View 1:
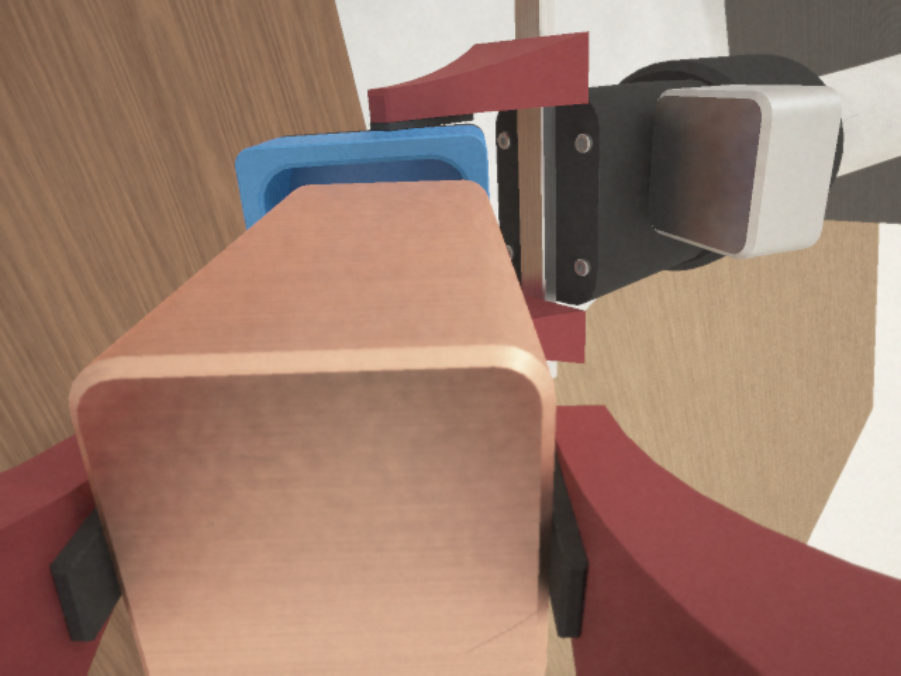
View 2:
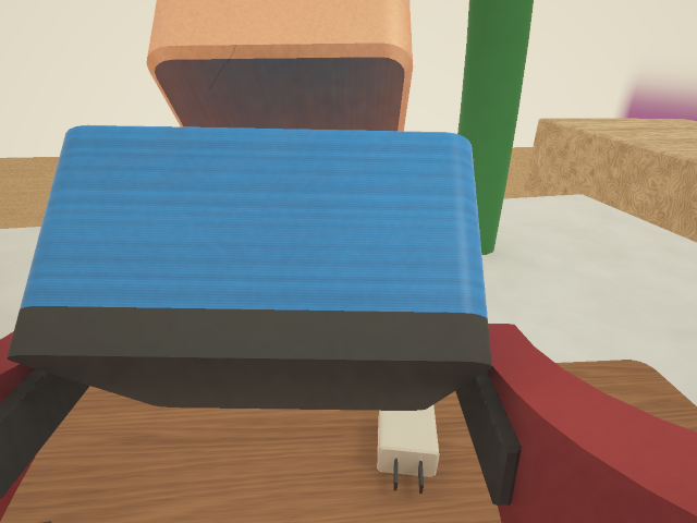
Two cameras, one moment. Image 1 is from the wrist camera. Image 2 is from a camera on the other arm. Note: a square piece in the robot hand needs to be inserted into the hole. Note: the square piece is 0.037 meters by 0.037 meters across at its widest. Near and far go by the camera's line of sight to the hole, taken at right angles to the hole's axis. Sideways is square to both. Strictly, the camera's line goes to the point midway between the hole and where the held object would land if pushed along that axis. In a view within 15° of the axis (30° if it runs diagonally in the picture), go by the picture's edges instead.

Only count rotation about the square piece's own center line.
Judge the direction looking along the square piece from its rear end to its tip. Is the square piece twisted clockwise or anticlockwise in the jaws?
Anticlockwise

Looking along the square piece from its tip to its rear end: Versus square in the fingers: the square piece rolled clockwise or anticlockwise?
Clockwise

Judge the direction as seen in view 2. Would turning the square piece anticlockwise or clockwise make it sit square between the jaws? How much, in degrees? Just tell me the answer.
2° anticlockwise
